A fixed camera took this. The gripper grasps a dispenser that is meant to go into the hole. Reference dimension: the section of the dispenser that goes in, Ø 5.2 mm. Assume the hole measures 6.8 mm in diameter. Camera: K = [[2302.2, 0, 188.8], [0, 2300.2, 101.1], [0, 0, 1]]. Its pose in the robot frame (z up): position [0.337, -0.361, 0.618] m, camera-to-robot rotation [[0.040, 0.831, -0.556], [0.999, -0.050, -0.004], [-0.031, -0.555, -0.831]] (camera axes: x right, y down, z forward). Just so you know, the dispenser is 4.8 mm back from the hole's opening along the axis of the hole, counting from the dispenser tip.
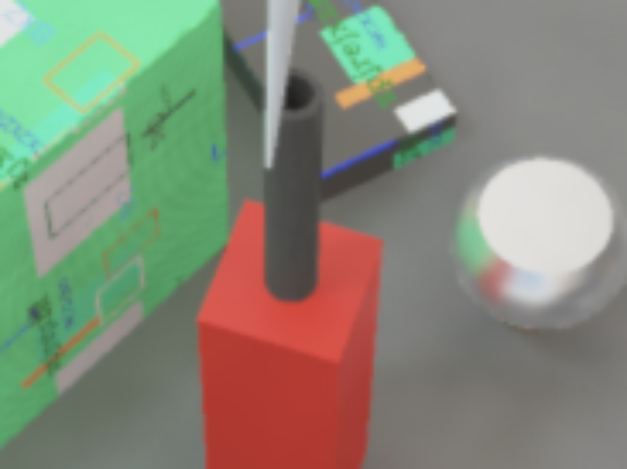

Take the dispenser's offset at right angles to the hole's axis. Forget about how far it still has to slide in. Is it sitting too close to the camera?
Yes
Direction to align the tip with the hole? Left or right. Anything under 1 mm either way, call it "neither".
right
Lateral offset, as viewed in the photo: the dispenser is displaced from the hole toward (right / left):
Left
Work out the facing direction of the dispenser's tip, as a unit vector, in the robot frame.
[0.04, -0.06, -1.00]
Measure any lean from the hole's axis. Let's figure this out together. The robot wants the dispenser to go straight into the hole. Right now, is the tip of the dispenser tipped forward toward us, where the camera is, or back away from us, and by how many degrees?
Forward toward us, 2.3 degrees.
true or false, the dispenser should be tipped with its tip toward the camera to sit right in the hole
false
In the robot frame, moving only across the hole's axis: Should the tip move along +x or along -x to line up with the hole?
-x
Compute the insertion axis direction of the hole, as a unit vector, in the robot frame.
[0.00, 0.00, -1.00]
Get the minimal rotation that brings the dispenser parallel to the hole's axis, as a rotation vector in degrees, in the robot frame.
[3, 2, 0]
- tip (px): (268,165)
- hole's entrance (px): (293,93)
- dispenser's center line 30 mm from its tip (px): (279,49)
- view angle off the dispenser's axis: 34.5 degrees
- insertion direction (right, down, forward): [0.03, 0.55, 0.83]
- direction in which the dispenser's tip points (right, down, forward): [-0.03, 0.59, 0.81]
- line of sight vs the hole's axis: 33.9 degrees
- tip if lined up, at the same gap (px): (293,76)
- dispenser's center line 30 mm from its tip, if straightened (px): (268,55)
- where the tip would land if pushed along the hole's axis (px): (268,181)
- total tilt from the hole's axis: 3.9 degrees
